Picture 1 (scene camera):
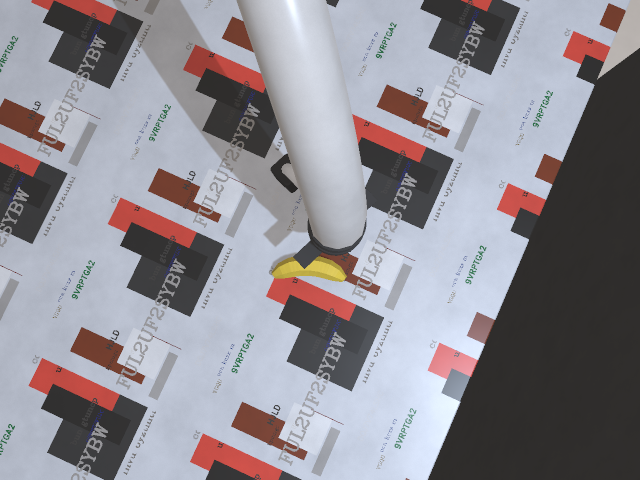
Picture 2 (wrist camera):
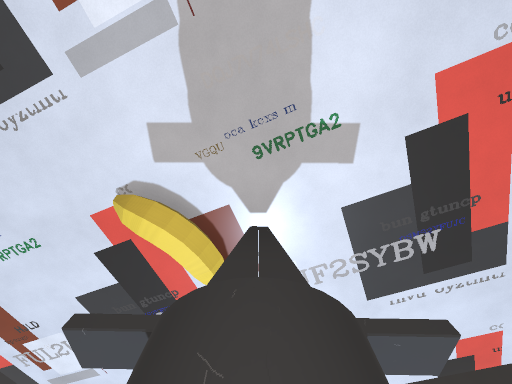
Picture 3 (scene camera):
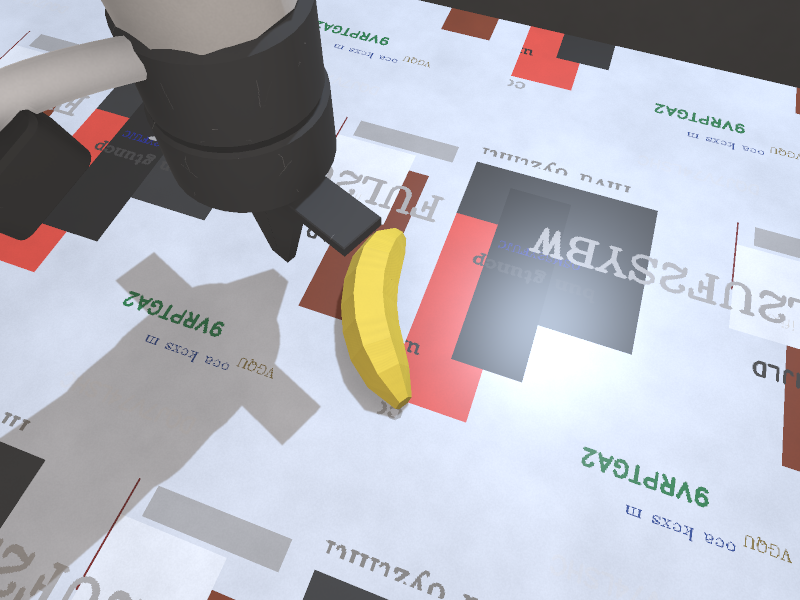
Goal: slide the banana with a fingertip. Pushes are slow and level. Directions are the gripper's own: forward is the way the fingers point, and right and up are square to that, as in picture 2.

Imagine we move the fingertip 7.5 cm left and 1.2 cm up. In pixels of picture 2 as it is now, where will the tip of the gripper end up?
(152, 213)

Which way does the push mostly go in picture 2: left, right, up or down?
left

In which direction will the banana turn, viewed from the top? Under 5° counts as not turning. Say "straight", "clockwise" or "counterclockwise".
counterclockwise

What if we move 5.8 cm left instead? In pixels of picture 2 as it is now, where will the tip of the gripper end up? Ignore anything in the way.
(178, 228)
